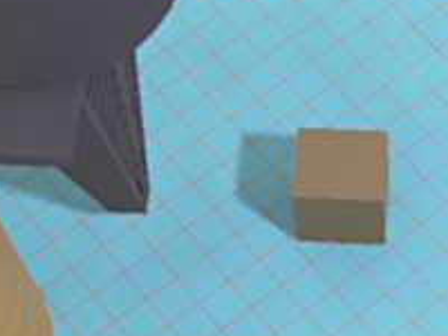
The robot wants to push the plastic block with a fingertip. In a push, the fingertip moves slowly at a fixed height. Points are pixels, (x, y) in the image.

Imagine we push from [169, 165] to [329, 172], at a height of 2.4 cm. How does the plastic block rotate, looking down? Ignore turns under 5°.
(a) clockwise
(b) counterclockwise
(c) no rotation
c

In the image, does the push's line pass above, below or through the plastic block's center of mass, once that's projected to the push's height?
Through it

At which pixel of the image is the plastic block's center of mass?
[342, 187]

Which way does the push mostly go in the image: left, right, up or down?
right
